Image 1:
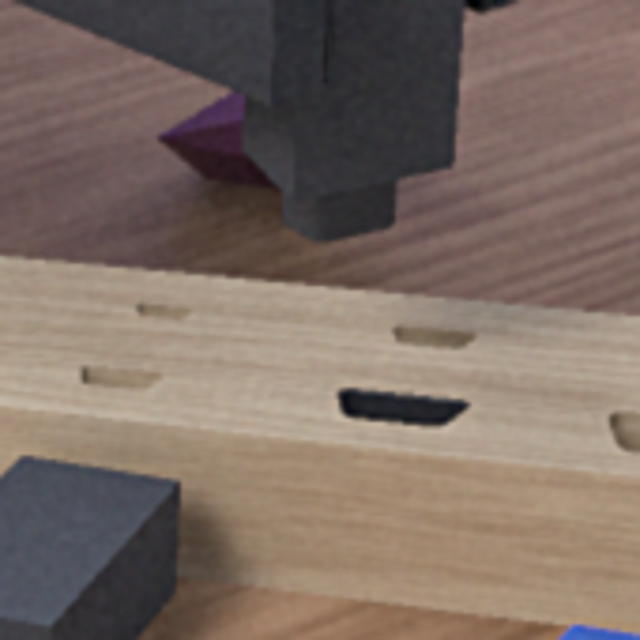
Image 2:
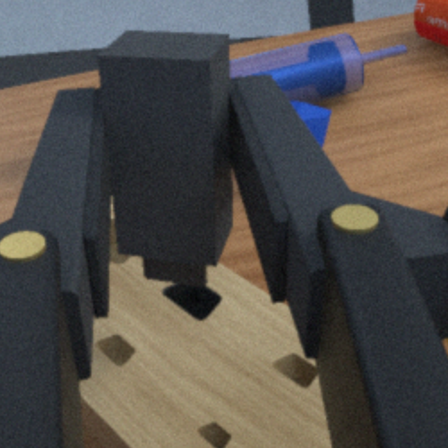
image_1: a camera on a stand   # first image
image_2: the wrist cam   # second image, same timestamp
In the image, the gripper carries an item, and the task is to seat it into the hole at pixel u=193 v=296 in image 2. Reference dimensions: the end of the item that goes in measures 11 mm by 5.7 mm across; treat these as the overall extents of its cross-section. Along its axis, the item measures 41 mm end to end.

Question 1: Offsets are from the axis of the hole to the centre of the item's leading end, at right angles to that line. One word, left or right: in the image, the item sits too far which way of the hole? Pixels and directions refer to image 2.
left

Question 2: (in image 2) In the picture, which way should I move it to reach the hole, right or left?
right

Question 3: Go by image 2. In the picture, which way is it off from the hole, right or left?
left

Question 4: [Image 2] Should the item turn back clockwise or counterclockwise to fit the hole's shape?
clockwise

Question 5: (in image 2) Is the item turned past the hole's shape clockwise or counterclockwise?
counterclockwise

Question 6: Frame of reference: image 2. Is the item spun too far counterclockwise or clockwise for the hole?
Counterclockwise

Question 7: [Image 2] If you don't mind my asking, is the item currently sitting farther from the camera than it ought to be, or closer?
closer

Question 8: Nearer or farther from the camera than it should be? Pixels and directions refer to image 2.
nearer

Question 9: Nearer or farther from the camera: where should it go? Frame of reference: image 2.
farther

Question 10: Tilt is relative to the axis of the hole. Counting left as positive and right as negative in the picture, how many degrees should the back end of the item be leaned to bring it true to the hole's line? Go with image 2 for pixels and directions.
7°

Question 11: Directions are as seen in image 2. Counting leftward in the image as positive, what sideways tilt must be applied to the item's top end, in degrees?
7°

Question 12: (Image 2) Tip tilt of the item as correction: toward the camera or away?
As correction, the tip should be tilted 4° away from the camera.

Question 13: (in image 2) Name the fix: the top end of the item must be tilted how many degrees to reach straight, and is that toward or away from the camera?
4 degrees toward the camera
